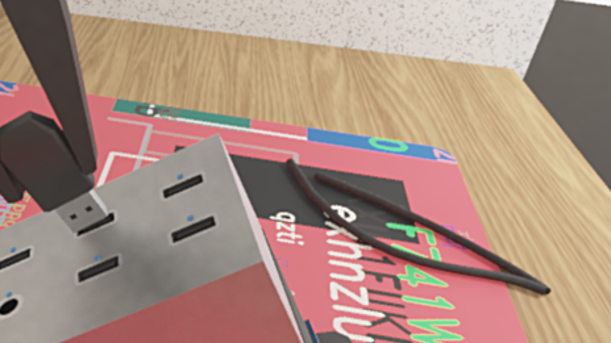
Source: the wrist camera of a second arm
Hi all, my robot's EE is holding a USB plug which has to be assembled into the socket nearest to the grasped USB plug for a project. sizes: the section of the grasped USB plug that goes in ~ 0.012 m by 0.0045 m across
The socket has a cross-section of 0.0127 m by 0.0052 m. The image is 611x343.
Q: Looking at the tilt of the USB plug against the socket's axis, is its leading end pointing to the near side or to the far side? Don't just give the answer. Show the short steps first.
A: If it were straight, the USB plug would be seen about 60° from end-on
It's seen about 55° from end-on
Its back end leans 60 - 55 = 5° to the near side, so its leading end points to the far side
So: Far side
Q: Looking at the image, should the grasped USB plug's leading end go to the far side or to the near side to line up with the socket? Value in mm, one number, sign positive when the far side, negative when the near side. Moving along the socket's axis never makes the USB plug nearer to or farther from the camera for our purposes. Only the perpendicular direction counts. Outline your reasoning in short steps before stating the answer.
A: Leading end at (90, 220), socket at (95, 224)
Gap along the axis ≈ 2.9 mm
Pushed straight in, it lands at (94, 227)
Its miss has a component of 2.4 px to the near side
Scale that way ≈ 1.67 px/mm
Offset = 2.4 / 1.67 = 1.4 mm
So: 1.4
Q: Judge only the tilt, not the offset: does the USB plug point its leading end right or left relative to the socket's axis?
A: Right
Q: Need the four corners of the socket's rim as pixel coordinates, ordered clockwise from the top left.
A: (76, 227), (113, 211), (114, 220), (77, 237)
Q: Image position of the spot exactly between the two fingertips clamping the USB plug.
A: (55, 180)
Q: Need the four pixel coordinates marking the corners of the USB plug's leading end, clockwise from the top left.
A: (72, 224), (106, 207), (108, 216), (73, 233)
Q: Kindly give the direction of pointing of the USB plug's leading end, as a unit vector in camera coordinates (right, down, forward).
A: [0.48, 0.61, 0.63]
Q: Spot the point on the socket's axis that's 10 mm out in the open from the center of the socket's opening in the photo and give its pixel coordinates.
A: (80, 199)
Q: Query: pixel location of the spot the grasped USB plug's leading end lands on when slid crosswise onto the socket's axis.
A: (91, 217)
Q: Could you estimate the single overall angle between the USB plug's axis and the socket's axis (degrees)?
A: 8°
